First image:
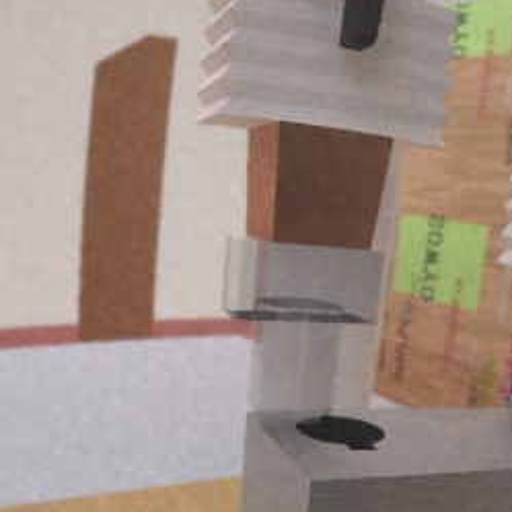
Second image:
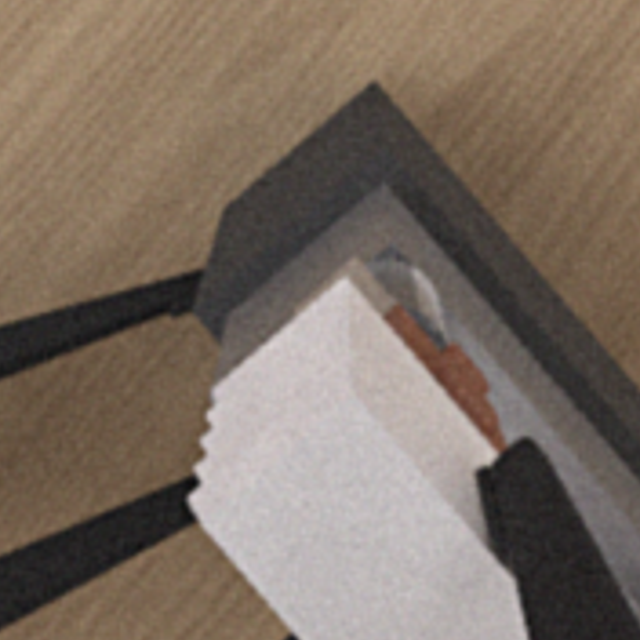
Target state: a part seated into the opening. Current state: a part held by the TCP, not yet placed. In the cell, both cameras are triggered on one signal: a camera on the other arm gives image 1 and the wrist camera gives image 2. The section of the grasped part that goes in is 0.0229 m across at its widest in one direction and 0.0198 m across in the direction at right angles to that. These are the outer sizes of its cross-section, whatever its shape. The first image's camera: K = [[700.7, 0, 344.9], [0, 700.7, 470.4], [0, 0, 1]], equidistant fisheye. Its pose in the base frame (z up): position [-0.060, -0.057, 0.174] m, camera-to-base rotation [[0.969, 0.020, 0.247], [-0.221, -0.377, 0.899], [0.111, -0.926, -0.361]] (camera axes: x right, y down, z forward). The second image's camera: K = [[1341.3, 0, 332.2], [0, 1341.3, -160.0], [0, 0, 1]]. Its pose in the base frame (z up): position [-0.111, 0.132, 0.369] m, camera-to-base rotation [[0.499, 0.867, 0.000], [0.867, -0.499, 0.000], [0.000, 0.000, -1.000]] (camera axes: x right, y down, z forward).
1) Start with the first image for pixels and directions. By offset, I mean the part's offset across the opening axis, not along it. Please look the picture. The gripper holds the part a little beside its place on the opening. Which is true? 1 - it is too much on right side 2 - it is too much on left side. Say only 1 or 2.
2
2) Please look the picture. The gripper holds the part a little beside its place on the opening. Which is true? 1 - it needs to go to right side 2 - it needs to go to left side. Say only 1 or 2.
1
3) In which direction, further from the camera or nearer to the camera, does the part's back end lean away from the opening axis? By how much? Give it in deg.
0°
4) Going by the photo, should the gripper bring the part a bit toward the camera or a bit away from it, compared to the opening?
A bit toward the camera, 2.3 mm.
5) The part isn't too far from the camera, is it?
Yes, it is.
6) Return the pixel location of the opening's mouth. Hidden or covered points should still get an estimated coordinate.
[340, 429]
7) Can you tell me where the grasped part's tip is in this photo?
[290, 406]
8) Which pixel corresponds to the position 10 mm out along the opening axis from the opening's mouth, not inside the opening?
[345, 388]
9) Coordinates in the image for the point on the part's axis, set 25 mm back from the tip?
[300, 300]
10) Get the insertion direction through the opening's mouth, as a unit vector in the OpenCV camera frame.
[-0.11, 0.93, 0.36]
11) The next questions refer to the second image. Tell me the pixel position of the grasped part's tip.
[384, 312]
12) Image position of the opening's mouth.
[392, 373]
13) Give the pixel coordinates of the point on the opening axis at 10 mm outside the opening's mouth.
[394, 396]
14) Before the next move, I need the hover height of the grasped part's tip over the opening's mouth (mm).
3.6
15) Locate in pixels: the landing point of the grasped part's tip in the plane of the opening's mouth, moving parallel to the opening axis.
[384, 305]
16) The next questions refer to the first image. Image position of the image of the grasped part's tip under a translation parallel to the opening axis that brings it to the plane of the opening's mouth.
[288, 421]
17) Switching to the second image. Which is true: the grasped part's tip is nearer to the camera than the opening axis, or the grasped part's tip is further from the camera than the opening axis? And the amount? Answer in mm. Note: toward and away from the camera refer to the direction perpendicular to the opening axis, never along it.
12.6 mm nearer
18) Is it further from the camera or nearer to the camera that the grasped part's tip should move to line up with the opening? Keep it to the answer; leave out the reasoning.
Further
